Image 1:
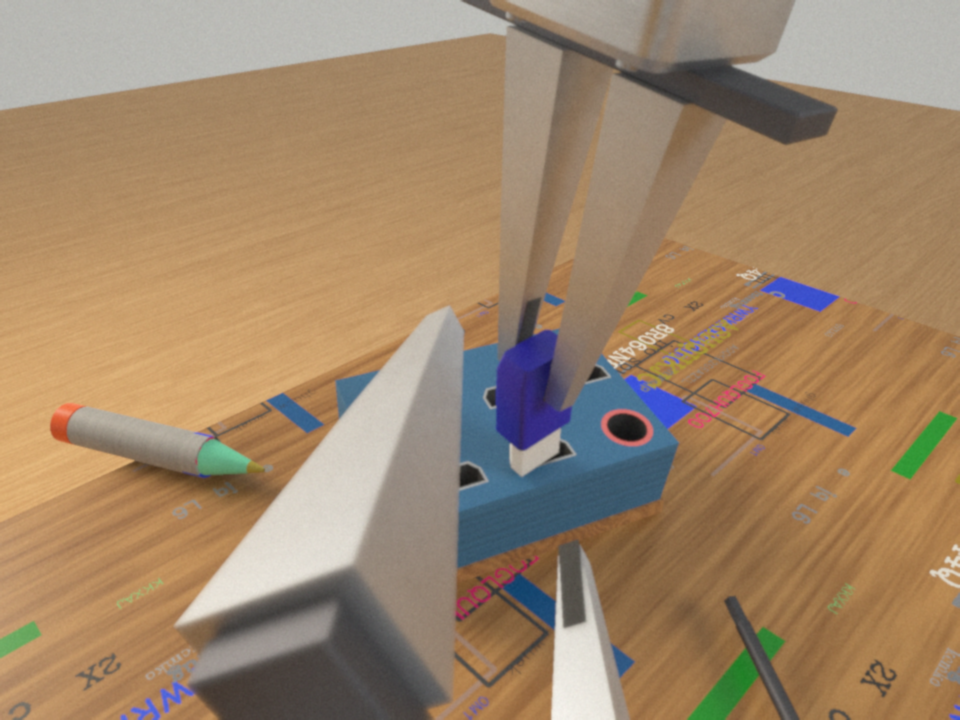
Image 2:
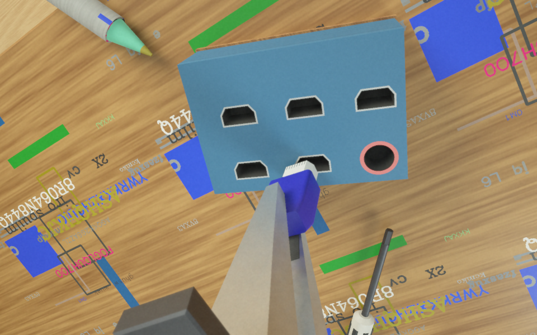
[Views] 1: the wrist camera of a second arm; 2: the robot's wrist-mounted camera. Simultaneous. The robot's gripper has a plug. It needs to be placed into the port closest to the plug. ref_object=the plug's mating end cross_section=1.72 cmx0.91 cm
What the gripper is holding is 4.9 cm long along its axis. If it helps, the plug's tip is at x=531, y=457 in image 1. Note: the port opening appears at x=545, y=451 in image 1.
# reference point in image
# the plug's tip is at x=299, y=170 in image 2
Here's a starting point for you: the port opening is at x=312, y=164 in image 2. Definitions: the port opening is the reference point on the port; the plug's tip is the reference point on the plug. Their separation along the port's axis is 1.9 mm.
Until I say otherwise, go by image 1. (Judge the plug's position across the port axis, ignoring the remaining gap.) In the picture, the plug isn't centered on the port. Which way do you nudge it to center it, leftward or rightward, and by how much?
Rightward, 4.6 mm
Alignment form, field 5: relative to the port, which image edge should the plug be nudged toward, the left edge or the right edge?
Right edge
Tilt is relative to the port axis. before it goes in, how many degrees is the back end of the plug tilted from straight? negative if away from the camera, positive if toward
+2°
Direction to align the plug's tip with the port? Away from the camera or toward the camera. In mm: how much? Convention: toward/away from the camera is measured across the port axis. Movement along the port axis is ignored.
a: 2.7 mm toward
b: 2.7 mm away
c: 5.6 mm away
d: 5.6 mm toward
c
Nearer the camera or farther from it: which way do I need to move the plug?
Farther from it.
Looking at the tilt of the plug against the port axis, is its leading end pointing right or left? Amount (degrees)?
3° right
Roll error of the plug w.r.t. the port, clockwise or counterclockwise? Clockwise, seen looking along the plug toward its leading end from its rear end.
Counterclockwise
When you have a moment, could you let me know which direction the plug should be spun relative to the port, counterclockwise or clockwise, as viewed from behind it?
Clockwise
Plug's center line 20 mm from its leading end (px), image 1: x=533, y=416
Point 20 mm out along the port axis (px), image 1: x=552, y=410
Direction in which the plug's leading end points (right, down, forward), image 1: [0.01, 0.74, 0.67]
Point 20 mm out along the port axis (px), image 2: x=310, y=183
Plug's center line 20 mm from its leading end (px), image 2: x=293, y=190
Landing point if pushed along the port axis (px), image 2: x=300, y=168
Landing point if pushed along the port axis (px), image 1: x=530, y=460
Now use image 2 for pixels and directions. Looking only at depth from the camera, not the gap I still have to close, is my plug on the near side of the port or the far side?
It's on the far side.
